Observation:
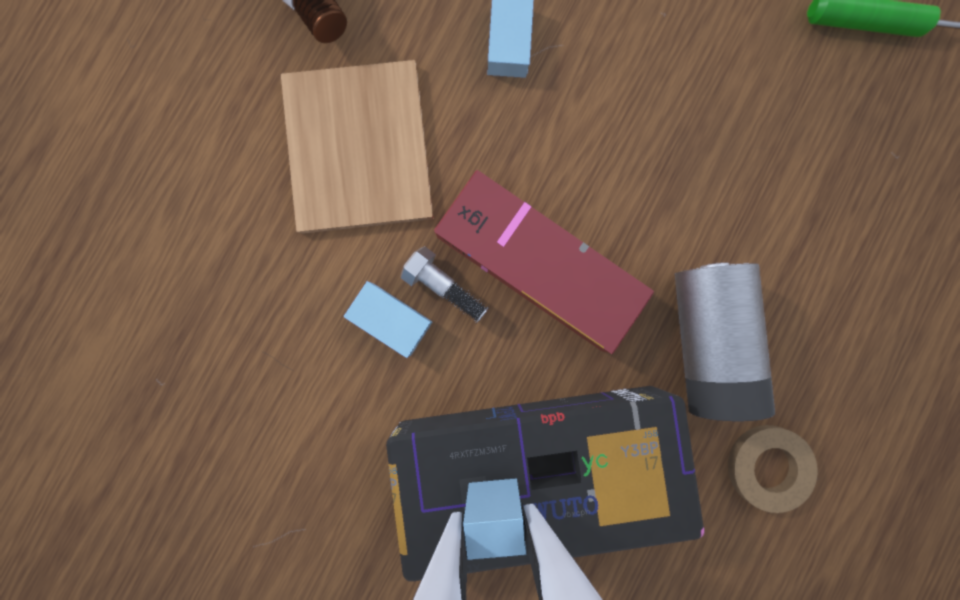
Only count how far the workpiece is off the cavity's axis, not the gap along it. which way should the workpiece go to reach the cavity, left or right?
right

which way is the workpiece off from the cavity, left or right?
left

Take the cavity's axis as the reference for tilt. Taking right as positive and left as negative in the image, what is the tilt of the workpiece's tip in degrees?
2°

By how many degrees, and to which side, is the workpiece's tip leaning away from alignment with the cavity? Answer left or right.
2 degrees, right

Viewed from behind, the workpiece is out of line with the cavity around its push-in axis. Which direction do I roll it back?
Counterclockwise

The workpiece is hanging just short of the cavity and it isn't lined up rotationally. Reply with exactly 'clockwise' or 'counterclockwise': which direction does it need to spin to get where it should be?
counterclockwise

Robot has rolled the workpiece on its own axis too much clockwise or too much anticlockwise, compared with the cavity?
clockwise
